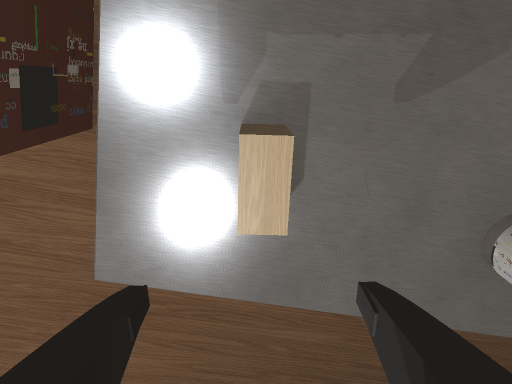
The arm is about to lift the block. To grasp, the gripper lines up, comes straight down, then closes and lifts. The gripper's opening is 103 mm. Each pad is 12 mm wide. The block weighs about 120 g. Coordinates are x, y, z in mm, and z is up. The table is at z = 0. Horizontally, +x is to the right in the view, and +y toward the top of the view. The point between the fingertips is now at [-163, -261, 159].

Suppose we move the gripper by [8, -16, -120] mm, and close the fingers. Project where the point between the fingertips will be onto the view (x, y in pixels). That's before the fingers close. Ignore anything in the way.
[260, 223]

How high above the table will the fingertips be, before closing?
39 mm

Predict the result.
It's held firmly, and lifts cleanly.

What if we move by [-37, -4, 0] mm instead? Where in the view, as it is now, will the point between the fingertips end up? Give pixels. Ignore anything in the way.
[179, 301]

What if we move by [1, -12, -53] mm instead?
[253, 259]

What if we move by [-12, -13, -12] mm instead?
[231, 299]
